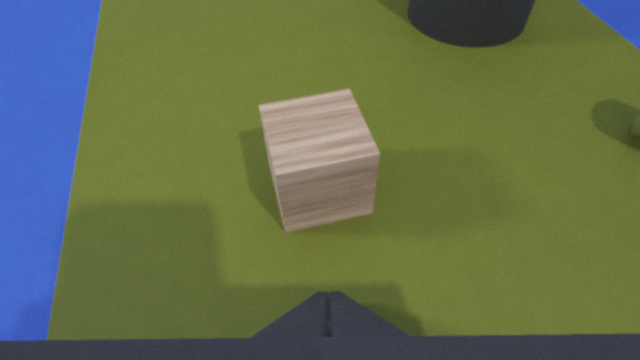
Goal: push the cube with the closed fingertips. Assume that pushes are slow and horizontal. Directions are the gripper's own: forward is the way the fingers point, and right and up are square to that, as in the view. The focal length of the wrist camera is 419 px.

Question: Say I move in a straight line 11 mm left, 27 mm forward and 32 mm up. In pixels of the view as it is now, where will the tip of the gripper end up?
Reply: [303, 208]

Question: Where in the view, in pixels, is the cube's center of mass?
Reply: [317, 161]

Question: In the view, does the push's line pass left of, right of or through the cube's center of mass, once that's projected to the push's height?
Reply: Left of it

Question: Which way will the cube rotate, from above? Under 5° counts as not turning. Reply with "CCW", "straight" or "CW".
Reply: CW

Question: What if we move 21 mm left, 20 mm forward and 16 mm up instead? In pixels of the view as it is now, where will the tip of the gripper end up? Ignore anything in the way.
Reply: [279, 249]
